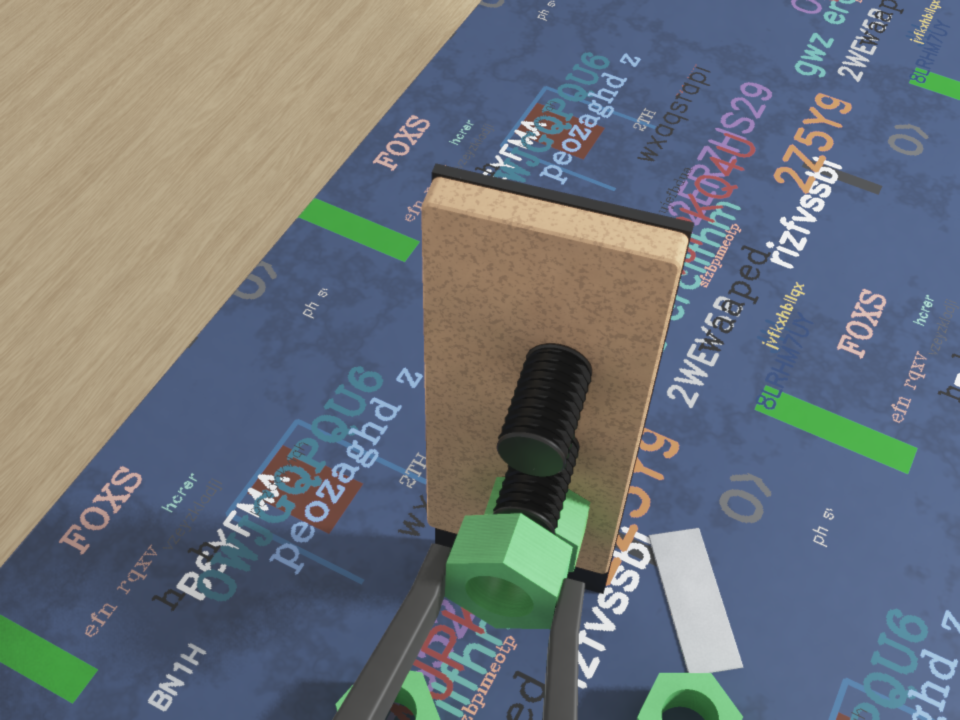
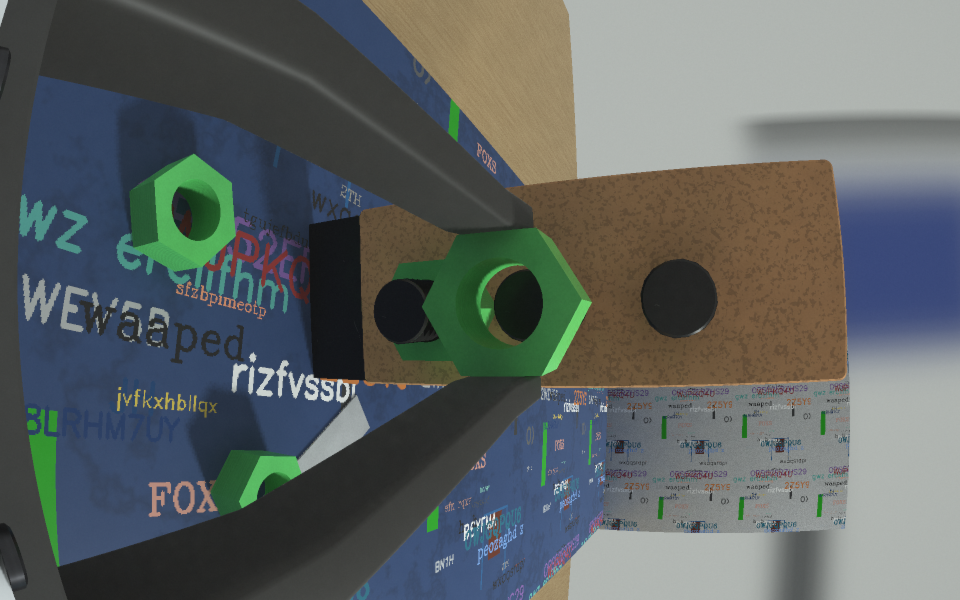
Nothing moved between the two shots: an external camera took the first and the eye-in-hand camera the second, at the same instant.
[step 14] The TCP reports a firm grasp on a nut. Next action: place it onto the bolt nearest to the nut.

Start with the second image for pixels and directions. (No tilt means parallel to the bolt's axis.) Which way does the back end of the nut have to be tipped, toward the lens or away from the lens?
Away from the lens

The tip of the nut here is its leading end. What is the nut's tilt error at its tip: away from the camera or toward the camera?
The tip is off by 4° away from the camera.
